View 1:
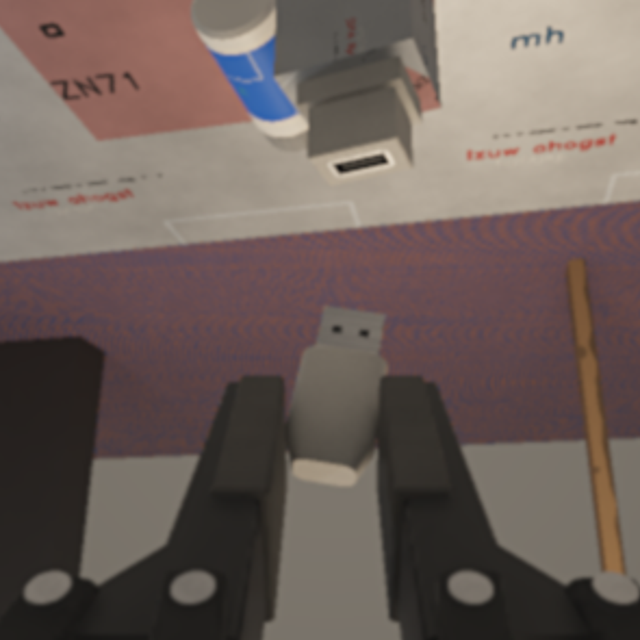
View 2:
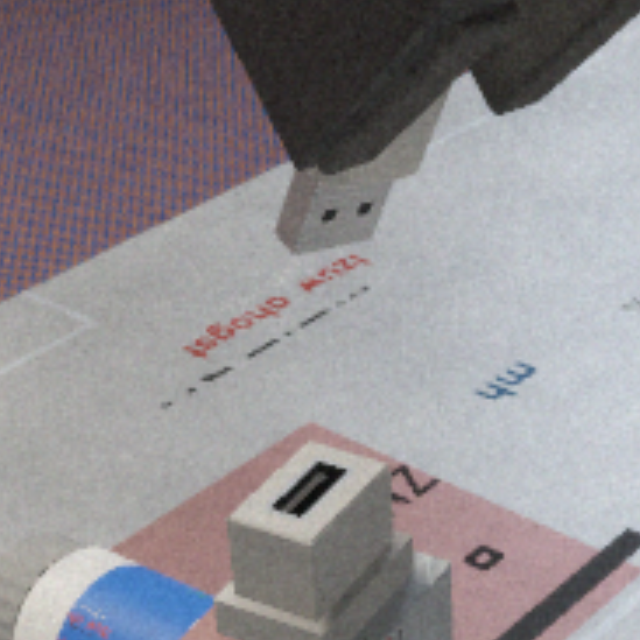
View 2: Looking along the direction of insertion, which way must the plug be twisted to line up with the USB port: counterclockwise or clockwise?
counterclockwise
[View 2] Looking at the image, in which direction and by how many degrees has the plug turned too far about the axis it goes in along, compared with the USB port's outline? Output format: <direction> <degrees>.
clockwise 22
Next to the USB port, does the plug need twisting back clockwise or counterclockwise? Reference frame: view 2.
counterclockwise
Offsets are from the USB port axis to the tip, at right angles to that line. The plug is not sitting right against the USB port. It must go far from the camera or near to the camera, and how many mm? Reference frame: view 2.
Far from the camera, by 2 mm.
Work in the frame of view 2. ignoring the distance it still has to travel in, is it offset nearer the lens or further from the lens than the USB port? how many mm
nearer the lens, 2 mm
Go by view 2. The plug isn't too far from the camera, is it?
No, it isn't.
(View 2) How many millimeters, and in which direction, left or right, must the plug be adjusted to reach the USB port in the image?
4 mm, left
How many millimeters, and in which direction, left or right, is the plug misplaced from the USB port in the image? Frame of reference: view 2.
4 mm, right
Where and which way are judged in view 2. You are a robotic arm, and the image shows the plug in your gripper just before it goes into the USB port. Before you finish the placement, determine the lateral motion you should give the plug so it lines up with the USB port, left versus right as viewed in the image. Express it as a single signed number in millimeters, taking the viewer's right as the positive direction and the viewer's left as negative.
-4 mm
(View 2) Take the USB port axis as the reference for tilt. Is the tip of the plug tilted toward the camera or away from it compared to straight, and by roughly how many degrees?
Away from the camera, 11°
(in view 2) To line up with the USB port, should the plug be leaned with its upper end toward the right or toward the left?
Its upper end should be leaned toward the left.
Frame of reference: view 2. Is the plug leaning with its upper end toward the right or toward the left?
Its upper end is leaning toward the right.
